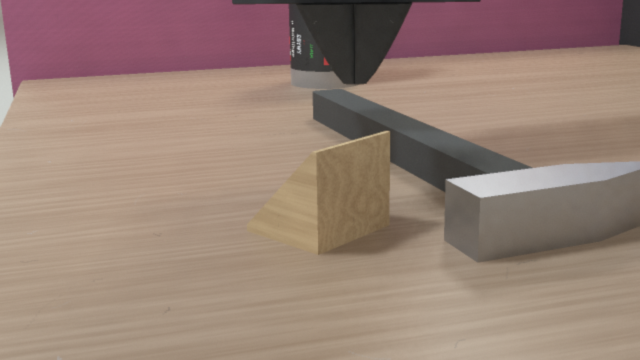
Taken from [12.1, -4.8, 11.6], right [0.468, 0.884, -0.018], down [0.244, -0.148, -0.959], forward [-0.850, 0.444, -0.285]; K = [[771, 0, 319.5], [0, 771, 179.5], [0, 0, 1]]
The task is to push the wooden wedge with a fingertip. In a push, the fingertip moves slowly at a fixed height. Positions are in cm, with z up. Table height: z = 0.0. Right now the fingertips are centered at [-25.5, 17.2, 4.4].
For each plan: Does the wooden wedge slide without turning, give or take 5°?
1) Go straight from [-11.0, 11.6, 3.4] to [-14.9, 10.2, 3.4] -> Yes.
